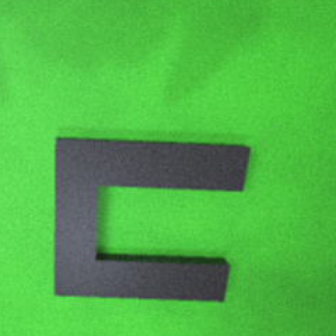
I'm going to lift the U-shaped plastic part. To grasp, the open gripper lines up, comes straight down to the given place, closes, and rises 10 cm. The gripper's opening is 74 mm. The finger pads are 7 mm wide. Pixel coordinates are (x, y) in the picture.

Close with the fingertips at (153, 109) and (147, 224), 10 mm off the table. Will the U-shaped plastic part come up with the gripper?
Yes.
